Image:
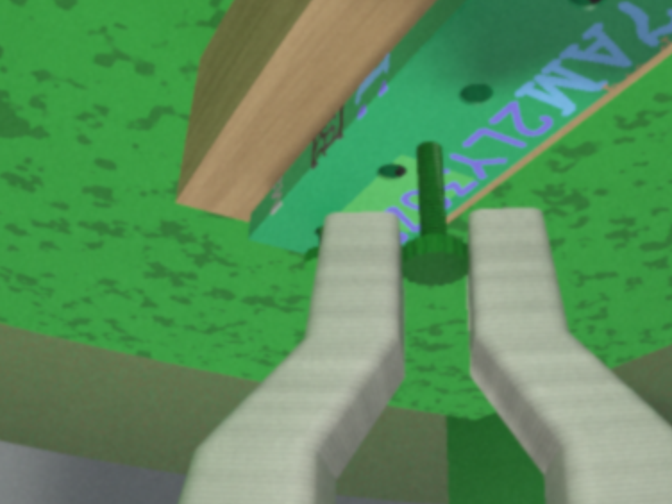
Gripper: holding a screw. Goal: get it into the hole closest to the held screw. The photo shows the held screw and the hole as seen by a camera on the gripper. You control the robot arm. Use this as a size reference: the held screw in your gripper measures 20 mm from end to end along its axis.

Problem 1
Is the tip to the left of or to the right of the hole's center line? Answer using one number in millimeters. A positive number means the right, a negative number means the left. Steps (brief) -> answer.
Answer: Tip at [429, 148], hole at [477, 95]
Gap along the axis ≈ 13.0 mm
Pushed straight in, it lands at [427, 79]
Its miss has a component of 49.2 px to the left
Scale that way ≈ 6.29 px/mm
Offset = 49.2 / 6.29 = 7.8 mm
=> -7.8

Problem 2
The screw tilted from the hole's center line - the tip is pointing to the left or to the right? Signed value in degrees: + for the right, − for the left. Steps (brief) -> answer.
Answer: Tip at [429, 148]
20 mm back along its center line: [435, 266]
If it were straight, that would be at [431, 271]
The difference has a component of 3.7 px to the right
At about 7.4 px/mm, that's 3.7 / 7.4 = 0.5 mm
Its back end leans asin(0.5 / 20) = 1° that way, so its tip points to the left
=> -1

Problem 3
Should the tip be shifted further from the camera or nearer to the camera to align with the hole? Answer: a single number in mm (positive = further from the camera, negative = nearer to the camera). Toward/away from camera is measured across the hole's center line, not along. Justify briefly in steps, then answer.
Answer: Tip at [429, 148], hole at [477, 95]
Gap along the axis ≈ 13.0 mm
Pushed straight in, it lands at [427, 79]
Its miss has a component of 17.5 px nearer to the camera
Scale that way ≈ 3.86 px/mm
Offset = 17.5 / 3.86 = 4.5 mm
=> 4.5

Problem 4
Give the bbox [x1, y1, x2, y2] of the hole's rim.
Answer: [461, 85, 493, 104]

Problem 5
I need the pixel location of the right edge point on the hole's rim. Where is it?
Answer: [493, 94]

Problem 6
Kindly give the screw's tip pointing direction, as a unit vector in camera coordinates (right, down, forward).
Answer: [-0.04, -0.84, 0.54]

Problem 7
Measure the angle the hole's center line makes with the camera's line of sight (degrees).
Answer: 53
